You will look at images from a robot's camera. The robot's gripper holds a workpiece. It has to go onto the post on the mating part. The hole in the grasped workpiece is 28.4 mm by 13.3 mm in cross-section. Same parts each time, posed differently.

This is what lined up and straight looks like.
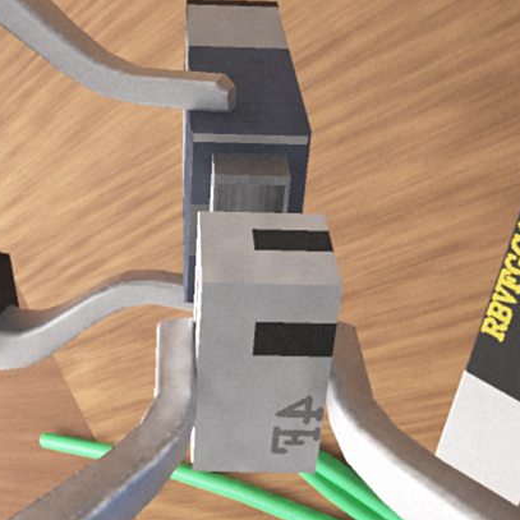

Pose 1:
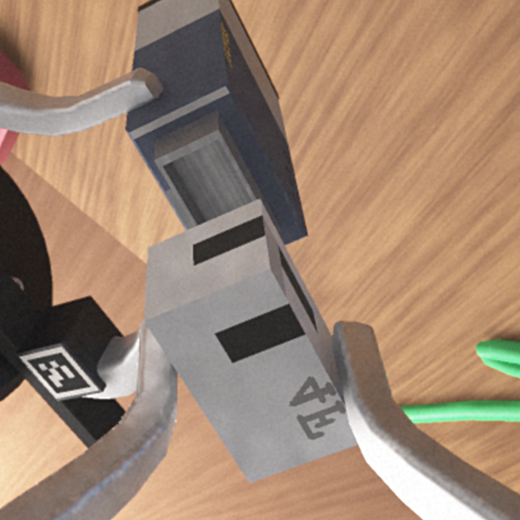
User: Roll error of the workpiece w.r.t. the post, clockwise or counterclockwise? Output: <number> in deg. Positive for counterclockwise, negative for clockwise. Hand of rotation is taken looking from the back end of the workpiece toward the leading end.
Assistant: -0.7
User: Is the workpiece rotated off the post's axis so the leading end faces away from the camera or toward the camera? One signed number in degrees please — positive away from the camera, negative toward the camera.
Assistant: 0.0
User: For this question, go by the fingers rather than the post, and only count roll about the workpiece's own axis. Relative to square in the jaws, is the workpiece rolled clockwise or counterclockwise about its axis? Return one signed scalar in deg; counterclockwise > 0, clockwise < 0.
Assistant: 28.5
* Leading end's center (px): (250, 305)
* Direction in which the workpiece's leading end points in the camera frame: [0.00, -0.54, 0.84]

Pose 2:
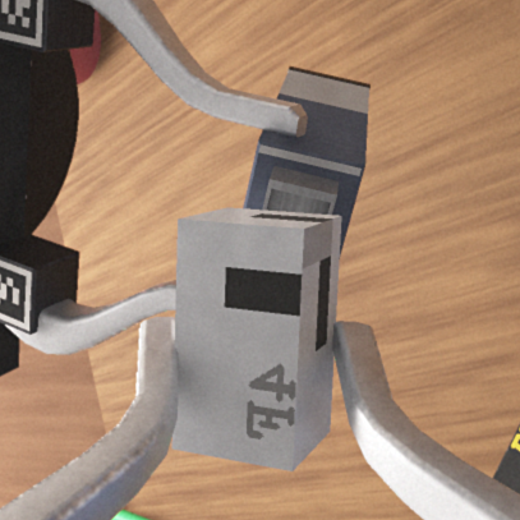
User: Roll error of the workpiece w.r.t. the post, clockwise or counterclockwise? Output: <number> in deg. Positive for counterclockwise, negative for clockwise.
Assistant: 13.4
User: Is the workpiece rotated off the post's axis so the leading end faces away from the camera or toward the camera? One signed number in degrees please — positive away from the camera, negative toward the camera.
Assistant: 10.8
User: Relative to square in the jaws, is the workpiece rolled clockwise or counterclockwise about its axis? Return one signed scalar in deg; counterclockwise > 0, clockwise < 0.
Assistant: 0.1
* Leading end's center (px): (279, 318)
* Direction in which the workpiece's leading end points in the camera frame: [0.42, -0.14, 0.90]

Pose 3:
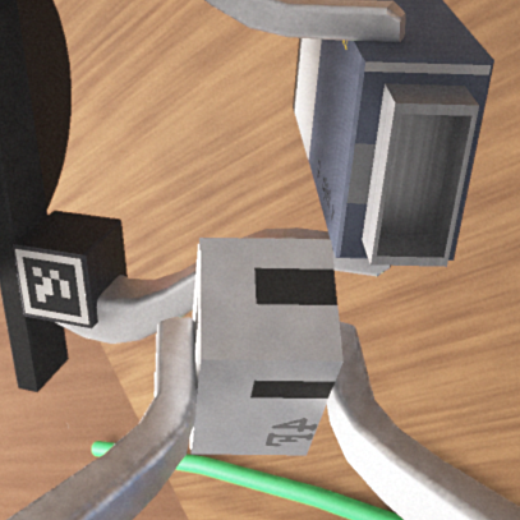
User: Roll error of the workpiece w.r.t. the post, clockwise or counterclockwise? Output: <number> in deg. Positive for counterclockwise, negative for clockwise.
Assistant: 0.0
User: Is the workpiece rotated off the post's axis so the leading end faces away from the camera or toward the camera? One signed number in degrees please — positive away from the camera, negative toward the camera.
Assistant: -26.0
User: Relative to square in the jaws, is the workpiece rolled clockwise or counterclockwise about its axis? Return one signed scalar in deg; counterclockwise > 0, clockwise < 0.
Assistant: -0.1
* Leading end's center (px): (254, 297)
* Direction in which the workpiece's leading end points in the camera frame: [0.00, -0.85, 0.53]
